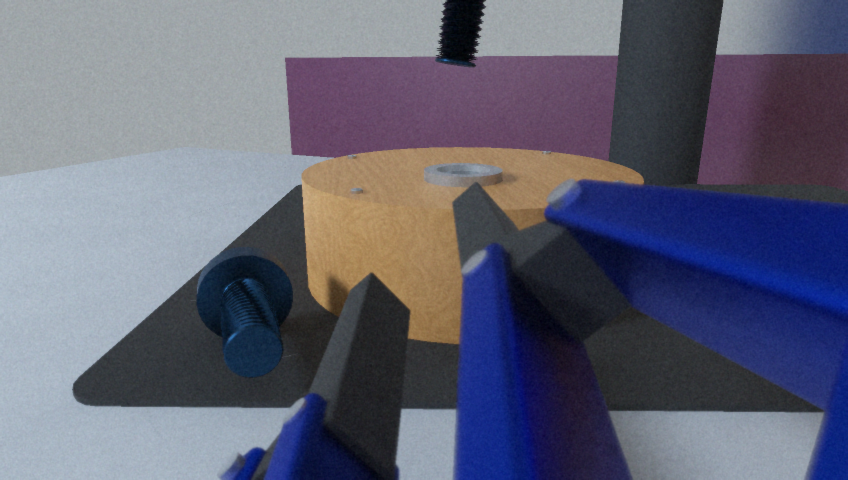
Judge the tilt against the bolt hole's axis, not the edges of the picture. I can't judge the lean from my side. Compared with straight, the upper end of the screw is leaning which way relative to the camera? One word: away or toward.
away
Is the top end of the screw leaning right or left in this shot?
Right.
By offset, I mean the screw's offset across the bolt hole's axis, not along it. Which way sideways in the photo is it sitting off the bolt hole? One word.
left
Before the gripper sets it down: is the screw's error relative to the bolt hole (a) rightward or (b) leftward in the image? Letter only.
b
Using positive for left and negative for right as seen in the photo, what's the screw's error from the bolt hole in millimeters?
+3.7 mm
